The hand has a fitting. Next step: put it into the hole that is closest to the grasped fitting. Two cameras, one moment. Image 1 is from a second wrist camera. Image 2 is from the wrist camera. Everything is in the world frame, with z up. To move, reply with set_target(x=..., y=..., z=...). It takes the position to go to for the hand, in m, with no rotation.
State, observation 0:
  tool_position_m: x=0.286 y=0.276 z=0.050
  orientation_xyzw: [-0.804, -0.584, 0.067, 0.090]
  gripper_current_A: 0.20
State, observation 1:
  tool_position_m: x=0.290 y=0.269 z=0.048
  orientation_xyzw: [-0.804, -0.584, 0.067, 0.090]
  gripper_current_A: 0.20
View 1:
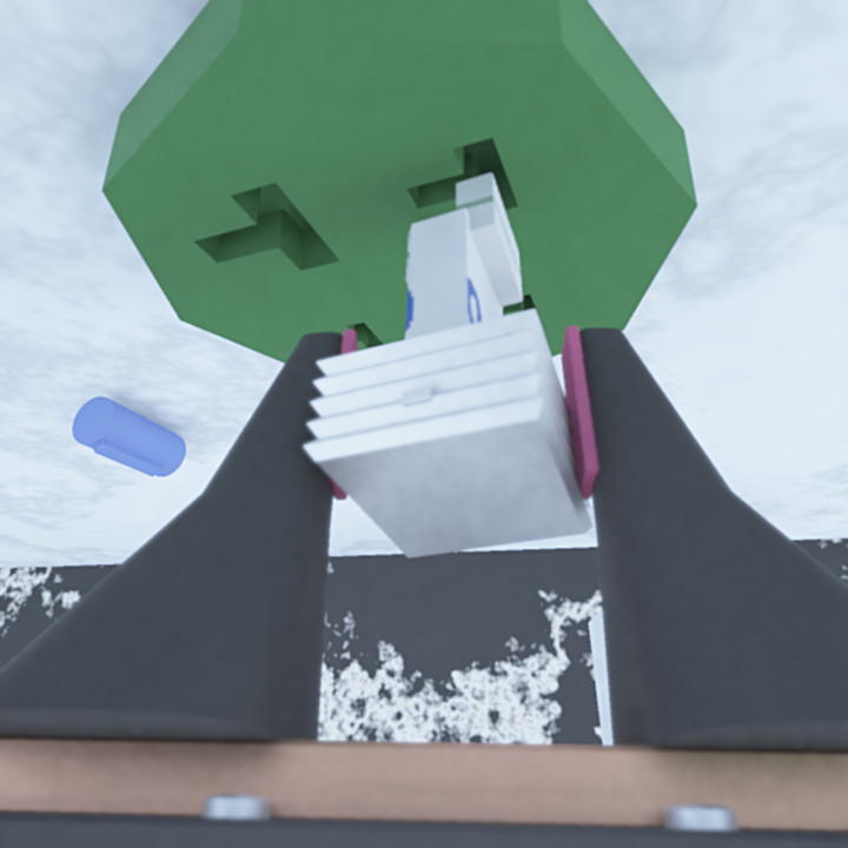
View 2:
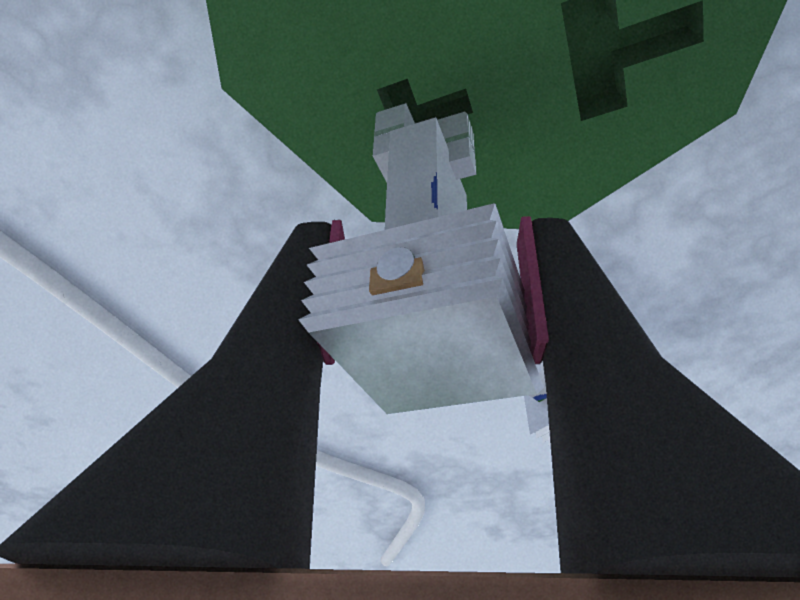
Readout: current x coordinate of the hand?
0.290
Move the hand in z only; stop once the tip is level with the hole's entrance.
set_target(x=0.290, y=0.269, z=0.041)
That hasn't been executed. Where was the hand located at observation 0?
x=0.286 y=0.276 z=0.050
